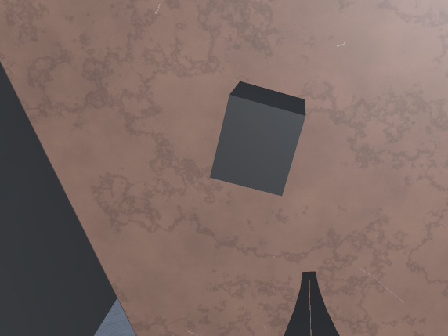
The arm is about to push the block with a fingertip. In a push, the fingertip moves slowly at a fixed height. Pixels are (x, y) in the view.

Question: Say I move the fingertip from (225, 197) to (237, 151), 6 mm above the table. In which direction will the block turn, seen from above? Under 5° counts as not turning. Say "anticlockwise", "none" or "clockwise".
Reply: clockwise
